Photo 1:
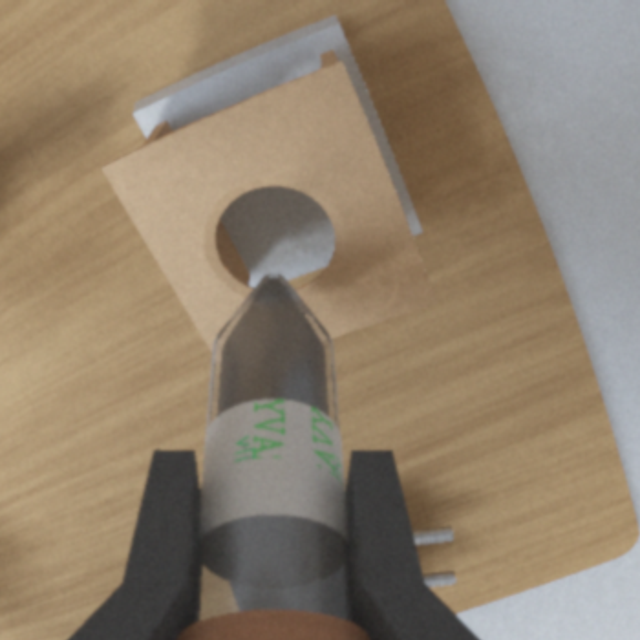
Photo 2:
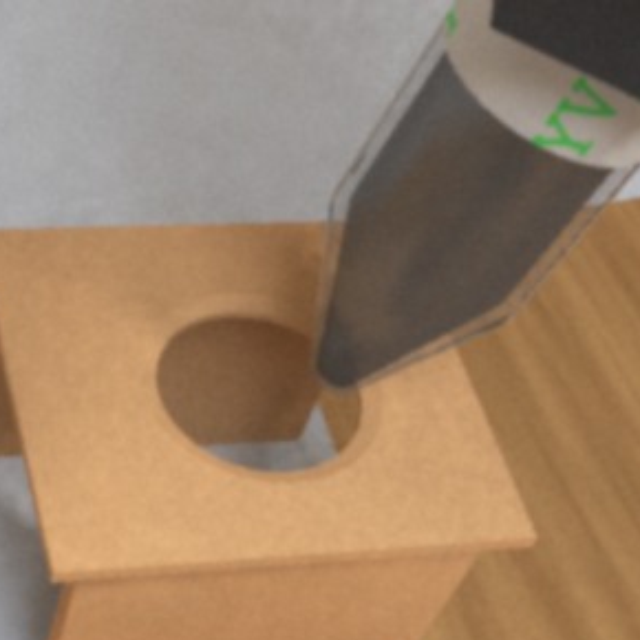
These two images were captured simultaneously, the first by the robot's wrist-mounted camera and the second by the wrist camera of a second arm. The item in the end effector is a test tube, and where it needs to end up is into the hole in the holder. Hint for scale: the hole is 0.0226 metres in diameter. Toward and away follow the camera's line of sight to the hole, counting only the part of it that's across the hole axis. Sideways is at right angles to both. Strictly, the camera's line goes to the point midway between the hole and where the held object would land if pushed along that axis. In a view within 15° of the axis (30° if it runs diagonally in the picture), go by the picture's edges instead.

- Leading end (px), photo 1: (273, 283)
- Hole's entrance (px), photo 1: (274, 243)
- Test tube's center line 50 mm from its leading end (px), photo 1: (273, 511)
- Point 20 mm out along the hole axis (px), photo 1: (269, 296)
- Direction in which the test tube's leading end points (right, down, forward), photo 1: [-0.02, -0.78, 0.62]
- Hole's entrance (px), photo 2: (261, 384)
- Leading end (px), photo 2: (332, 376)
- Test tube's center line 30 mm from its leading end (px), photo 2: (497, 152)
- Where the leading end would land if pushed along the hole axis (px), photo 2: (321, 400)
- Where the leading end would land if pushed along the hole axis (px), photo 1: (274, 274)
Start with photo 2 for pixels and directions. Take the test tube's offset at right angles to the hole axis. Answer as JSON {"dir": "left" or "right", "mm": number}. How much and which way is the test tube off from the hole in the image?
{"dir": "right", "mm": 7}
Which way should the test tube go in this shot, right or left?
It should go left.
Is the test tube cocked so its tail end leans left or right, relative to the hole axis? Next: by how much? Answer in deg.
Right, 9.7 degrees
